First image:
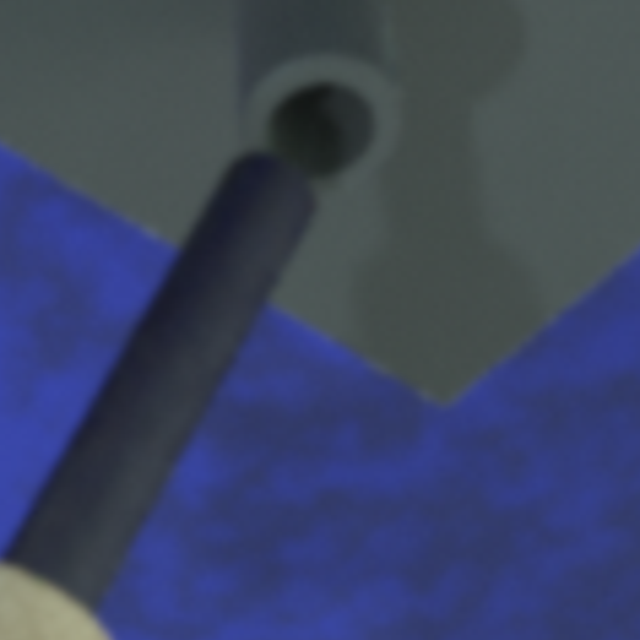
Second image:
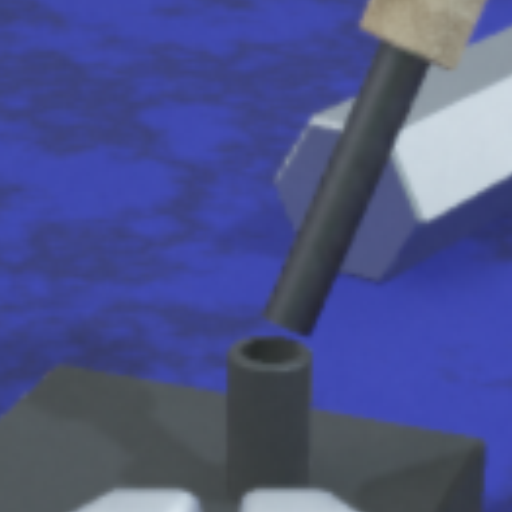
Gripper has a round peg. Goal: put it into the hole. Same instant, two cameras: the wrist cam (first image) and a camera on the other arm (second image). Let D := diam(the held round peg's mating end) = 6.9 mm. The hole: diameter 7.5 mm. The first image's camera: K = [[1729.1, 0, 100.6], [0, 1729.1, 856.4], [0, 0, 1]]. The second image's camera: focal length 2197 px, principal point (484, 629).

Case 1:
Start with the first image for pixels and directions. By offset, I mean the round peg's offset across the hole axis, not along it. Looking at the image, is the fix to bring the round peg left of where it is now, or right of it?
The fix is to bring it right.
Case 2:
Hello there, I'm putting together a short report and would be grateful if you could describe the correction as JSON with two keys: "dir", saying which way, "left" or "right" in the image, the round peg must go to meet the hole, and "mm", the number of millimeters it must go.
{"dir": "right", "mm": 3.7}
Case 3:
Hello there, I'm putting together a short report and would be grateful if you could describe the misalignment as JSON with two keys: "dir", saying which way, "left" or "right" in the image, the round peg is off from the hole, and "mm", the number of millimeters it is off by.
{"dir": "left", "mm": 3.7}
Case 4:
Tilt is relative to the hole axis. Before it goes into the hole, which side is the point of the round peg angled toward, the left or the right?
It's angled toward the right.
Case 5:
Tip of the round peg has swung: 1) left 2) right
2
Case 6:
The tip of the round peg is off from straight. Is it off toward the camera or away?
toward
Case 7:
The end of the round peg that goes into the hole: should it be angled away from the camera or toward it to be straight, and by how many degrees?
Away from the camera, 3°
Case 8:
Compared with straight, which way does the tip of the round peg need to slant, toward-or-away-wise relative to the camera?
Away from the camera
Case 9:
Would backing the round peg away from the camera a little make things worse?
Yes
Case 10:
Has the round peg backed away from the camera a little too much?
Yes
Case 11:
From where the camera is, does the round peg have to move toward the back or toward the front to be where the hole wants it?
front
